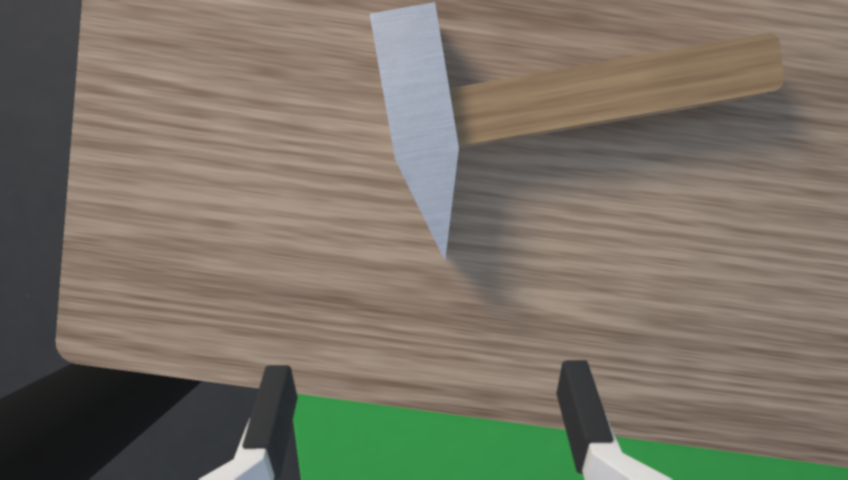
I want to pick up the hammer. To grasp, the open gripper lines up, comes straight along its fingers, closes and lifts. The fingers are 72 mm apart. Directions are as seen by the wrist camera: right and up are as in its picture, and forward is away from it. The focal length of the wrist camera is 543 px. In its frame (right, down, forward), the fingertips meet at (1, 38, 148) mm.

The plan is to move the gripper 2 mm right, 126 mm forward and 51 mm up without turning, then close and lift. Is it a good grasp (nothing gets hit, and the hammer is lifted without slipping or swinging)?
No.

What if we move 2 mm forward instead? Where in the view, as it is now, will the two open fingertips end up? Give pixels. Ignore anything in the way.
(296, 379) and (557, 375)

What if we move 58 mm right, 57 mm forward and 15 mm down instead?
(484, 382) and (674, 379)

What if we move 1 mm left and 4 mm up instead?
(290, 367) and (554, 363)
